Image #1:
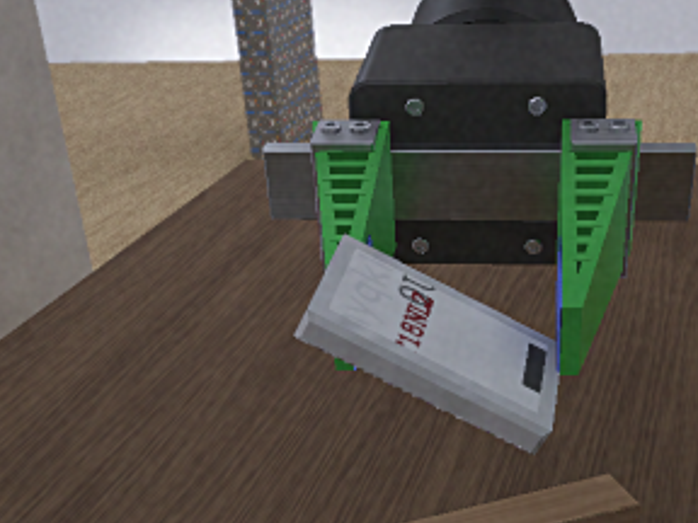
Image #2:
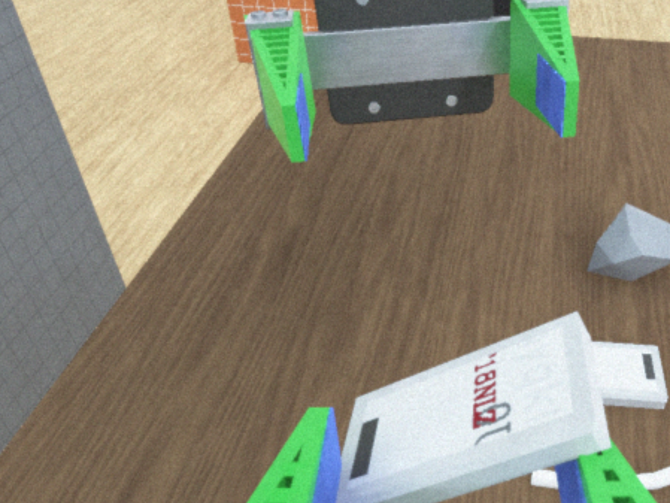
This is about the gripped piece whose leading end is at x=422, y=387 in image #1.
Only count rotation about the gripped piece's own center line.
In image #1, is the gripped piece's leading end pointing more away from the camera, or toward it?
Toward
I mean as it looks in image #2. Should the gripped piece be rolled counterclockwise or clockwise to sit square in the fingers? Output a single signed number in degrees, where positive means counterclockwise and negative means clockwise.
-28
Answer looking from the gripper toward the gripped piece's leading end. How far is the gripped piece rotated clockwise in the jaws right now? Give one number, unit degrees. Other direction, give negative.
-28
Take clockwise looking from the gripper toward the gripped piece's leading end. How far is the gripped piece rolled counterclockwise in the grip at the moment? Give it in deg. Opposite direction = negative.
+28
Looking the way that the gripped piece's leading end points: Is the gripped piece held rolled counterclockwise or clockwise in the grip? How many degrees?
28° counterclockwise
